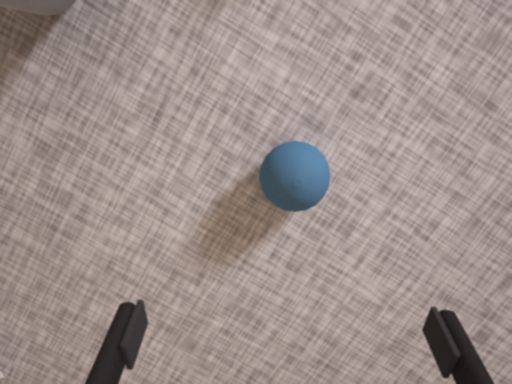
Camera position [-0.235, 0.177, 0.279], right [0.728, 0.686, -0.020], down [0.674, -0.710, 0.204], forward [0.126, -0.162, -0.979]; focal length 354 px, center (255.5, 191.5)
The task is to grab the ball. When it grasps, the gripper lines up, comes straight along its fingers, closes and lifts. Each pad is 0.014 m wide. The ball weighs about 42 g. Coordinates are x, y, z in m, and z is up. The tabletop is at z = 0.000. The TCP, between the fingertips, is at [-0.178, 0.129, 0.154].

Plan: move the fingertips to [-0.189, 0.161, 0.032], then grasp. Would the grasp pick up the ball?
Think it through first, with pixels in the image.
Open fingertips: [218, 179] and [371, 182]
Their height above the table: 0.032 m
Way in: clear.
The fingers overlap it by 0.018 m from their tips.
Width at the pads: 0.048 m
Once gripped, the pads press on it about 15° from head-on.
Weight: about 42 g
Center of mass: [294, 176]
The pads can hold that.
Answer: Yes.
